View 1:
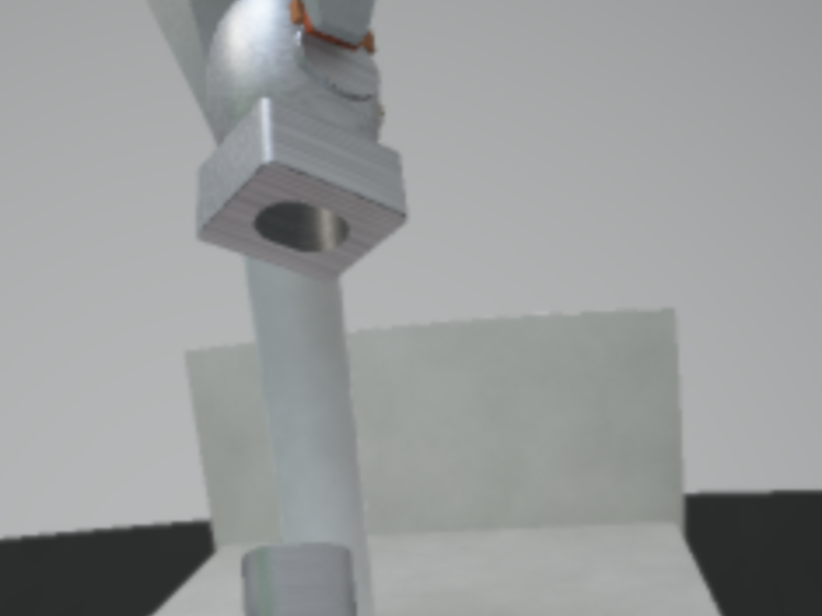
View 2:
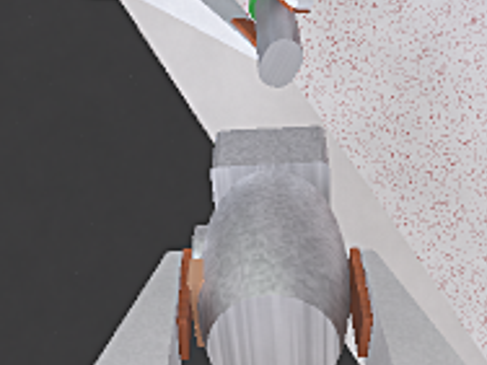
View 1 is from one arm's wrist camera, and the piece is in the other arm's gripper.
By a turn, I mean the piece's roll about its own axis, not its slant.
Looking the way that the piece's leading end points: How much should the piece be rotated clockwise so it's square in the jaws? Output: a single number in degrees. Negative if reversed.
+4
